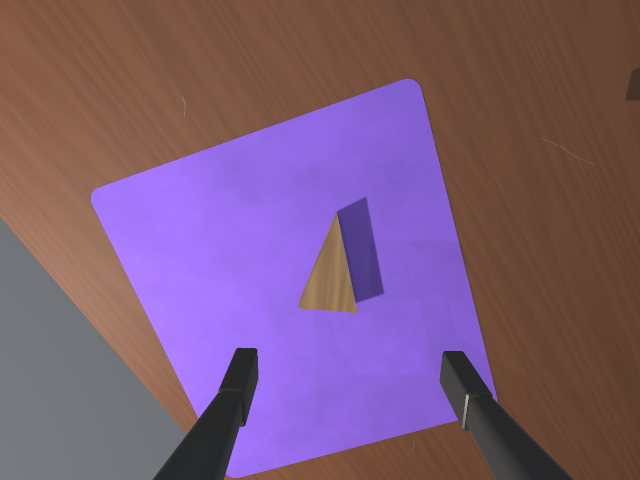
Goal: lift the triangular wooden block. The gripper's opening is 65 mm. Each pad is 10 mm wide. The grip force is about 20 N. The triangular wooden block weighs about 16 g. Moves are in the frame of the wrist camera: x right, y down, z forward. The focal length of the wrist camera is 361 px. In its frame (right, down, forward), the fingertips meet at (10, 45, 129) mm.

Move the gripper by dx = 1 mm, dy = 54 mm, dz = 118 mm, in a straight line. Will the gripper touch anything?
No.

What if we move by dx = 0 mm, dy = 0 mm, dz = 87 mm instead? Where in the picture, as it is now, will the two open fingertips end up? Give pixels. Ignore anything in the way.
(283, 314) and (392, 315)

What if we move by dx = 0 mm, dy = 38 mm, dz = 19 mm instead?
(266, 440) and (424, 442)

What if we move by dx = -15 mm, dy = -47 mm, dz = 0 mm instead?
(217, 231) and (399, 234)

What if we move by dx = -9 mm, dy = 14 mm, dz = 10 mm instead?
(238, 391) and (408, 394)
